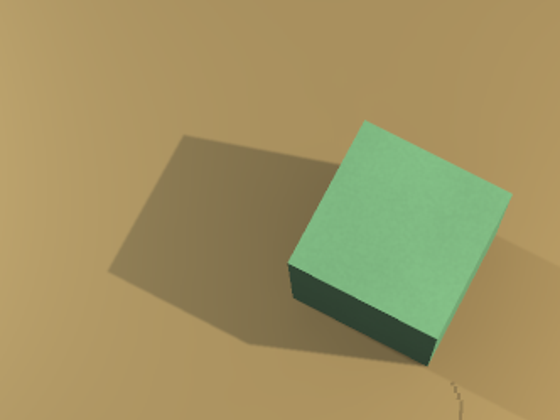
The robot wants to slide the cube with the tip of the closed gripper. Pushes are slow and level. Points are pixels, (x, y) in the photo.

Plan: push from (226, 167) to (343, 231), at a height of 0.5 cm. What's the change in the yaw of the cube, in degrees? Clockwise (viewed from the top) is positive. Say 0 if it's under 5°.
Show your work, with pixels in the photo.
In the photo, it goes mostly right.
The center of mass is at (397, 248). Projected to the push's height, it's at (395, 260).
The push's line passes through the center of mass.
Pushing right, through the center of mass, slides it with almost no turn.
Answer: 0
